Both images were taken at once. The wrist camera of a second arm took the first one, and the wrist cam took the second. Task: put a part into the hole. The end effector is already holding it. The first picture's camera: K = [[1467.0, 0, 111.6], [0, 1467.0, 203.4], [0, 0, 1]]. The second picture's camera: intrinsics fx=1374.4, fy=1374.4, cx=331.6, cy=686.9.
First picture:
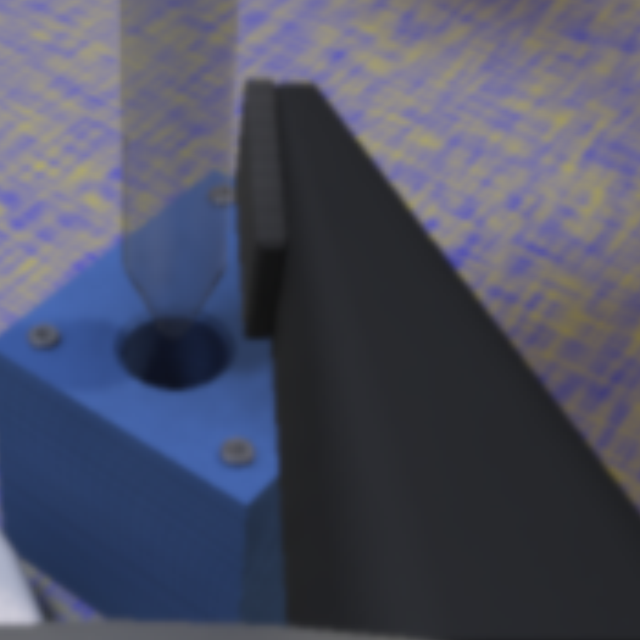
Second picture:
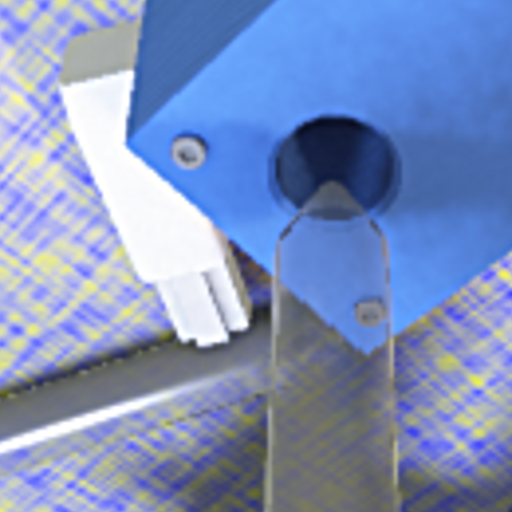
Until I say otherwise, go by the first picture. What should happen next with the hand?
It's lined up and straight, so guide it straight in.
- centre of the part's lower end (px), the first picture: (173,329)
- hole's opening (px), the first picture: (174,347)
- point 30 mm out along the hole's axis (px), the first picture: (178,166)
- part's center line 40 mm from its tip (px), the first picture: (178,74)
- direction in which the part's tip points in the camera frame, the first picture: [0.01, 0.79, 0.62]
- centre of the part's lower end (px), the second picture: (332,194)
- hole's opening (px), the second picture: (334,174)
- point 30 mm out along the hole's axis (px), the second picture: (334,341)
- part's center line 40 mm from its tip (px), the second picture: (332,431)
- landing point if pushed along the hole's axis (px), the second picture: (332,176)
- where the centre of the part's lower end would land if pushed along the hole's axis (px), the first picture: (172,348)
